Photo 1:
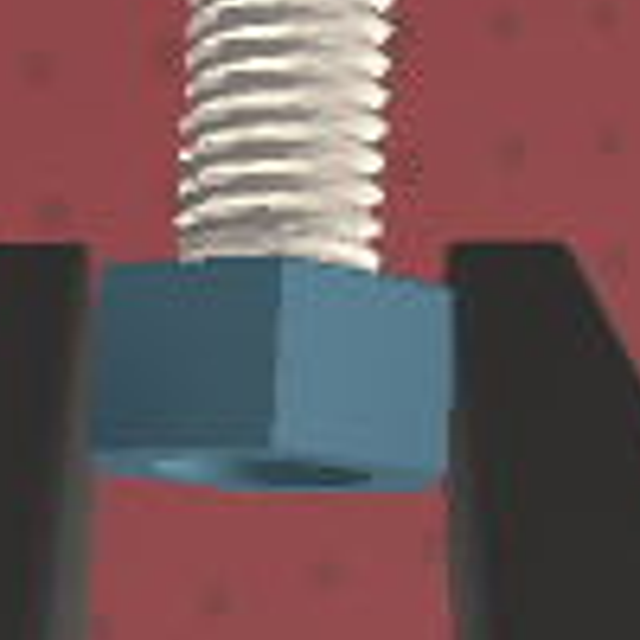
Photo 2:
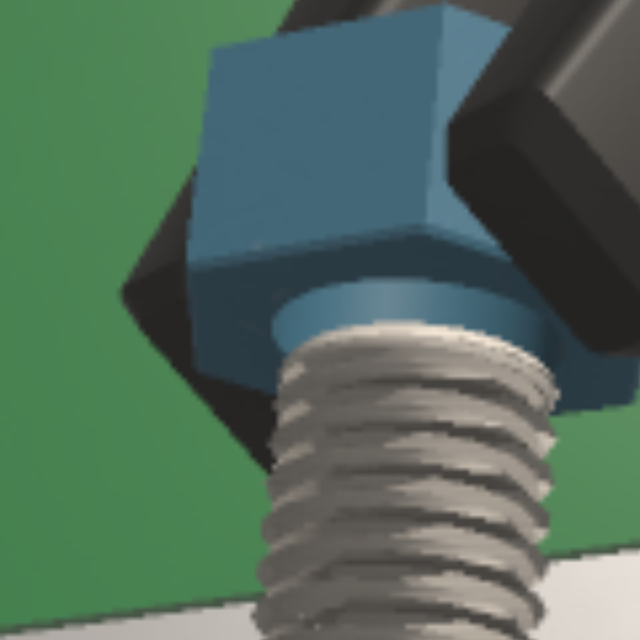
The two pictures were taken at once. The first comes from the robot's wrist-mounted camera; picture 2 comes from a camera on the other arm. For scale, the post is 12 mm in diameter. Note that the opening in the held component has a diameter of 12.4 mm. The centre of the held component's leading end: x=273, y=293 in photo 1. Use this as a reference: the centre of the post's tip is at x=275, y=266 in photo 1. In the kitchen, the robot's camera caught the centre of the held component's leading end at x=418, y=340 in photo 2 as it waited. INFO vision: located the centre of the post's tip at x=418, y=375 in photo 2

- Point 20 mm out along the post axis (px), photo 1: x=253, y=620
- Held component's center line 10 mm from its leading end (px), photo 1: x=263, y=469
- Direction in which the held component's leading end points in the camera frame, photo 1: [0.06, -0.99, 0.13]
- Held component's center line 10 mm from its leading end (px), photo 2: x=437, y=129
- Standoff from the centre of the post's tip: 1.5 mm
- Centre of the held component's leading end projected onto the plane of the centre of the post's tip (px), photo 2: x=416, y=374
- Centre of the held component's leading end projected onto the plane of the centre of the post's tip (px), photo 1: x=275, y=267
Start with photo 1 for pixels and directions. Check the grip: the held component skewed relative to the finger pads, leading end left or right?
Right
